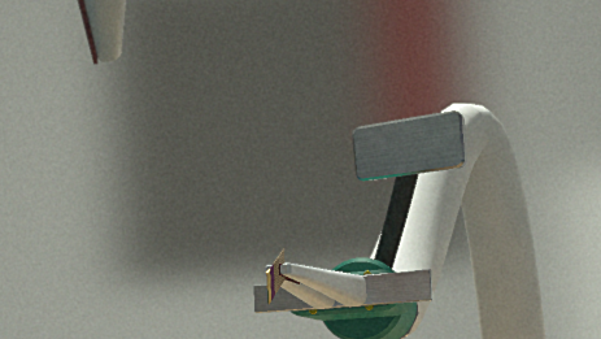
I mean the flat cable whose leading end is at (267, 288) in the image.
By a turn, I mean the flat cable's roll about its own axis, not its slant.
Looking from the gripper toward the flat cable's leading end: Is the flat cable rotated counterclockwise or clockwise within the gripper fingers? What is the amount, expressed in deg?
counterclockwise, 10°
